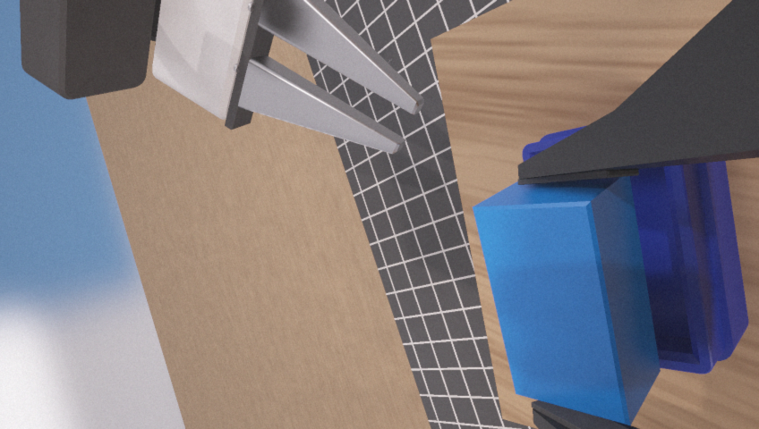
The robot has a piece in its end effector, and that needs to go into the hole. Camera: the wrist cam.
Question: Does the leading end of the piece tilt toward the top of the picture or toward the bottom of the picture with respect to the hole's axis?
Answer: up
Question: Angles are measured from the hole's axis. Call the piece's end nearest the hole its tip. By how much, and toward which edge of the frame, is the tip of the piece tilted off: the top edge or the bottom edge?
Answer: 7° toward the top edge
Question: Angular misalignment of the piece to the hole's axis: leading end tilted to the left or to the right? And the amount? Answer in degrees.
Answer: left, 3°
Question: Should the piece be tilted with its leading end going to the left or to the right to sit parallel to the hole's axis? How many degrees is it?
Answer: right, 3°
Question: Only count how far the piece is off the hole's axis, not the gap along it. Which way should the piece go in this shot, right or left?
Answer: It should go right.
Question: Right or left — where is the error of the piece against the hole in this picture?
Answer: Left
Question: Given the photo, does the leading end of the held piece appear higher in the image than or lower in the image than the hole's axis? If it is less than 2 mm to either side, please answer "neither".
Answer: lower
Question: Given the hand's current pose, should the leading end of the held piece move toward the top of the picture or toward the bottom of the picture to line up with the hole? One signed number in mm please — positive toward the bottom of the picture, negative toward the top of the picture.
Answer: -4.8
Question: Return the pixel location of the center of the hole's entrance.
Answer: (607, 249)
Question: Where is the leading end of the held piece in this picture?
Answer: (587, 271)
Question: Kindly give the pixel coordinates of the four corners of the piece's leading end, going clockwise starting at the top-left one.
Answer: (522, 182), (627, 173), (657, 365), (556, 347)
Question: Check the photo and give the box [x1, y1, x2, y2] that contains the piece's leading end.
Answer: [522, 173, 657, 365]
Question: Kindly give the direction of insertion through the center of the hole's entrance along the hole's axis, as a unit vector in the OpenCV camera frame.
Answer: [0.72, -0.20, 0.67]
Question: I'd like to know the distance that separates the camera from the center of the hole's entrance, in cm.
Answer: 15.8 cm
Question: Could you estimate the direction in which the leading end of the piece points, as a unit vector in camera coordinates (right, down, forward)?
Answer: [0.68, -0.33, 0.66]
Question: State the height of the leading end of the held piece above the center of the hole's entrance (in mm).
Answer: 8.8 mm
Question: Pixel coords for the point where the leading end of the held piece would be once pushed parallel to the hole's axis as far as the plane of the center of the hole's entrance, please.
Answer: (599, 263)
